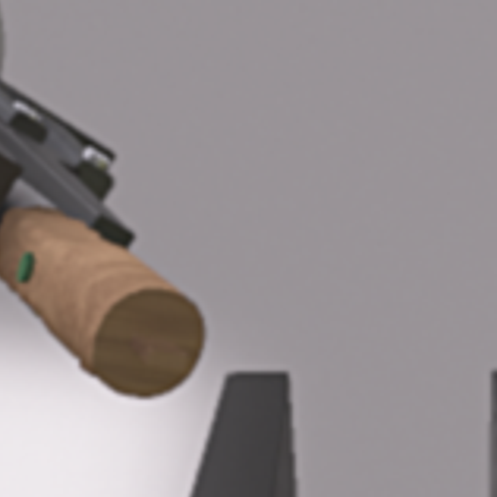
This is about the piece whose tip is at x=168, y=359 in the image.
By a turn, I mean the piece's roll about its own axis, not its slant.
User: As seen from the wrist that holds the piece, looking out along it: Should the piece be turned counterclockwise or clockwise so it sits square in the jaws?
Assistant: Counterclockwise
